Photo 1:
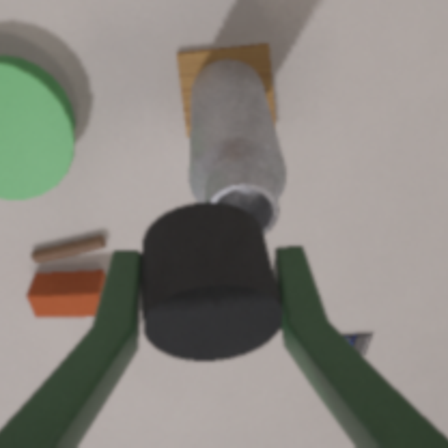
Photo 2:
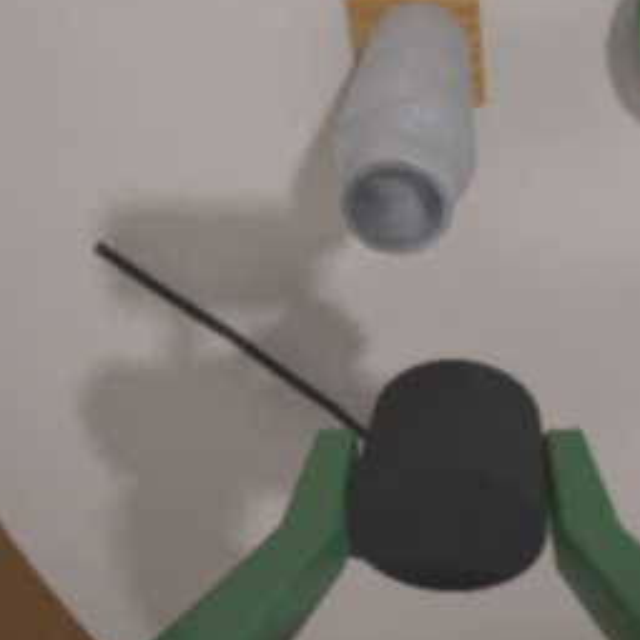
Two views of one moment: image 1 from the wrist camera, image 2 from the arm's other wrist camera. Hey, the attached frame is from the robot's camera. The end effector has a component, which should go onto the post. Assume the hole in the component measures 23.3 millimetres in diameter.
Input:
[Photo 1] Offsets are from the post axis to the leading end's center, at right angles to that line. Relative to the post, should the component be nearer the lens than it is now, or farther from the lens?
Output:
Farther
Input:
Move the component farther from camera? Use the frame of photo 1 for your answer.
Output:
Yes
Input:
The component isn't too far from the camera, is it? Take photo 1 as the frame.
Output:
No, it isn't.
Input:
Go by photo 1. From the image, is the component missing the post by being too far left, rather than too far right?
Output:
Yes
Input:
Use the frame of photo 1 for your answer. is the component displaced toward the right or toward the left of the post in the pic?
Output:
toward the left
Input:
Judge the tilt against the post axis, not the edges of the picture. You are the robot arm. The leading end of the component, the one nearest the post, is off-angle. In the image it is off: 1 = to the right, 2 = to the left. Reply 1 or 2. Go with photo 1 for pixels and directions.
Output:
2
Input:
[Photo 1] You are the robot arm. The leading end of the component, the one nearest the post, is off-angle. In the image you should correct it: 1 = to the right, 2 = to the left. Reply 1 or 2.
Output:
1
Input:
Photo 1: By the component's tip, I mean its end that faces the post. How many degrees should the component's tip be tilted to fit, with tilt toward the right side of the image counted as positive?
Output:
4°
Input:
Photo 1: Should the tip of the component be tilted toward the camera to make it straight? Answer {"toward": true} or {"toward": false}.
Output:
{"toward": false}
